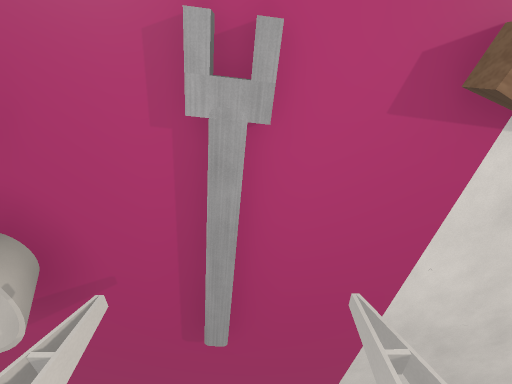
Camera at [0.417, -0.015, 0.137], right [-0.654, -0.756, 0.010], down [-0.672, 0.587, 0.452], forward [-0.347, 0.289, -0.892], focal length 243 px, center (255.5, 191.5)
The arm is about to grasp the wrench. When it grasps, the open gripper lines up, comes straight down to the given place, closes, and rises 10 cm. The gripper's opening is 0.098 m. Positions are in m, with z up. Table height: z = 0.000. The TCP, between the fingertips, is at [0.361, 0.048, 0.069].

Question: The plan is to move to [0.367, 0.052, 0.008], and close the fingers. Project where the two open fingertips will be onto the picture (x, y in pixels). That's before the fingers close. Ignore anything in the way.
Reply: [146, 214] and [304, 214]

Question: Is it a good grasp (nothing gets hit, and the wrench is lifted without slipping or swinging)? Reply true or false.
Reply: true

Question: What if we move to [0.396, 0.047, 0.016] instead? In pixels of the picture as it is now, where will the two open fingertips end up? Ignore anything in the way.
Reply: [102, 183] and [282, 183]

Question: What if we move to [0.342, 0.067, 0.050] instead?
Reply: [137, 305] and [324, 304]

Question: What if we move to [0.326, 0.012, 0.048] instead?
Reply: [233, 266] and [434, 265]
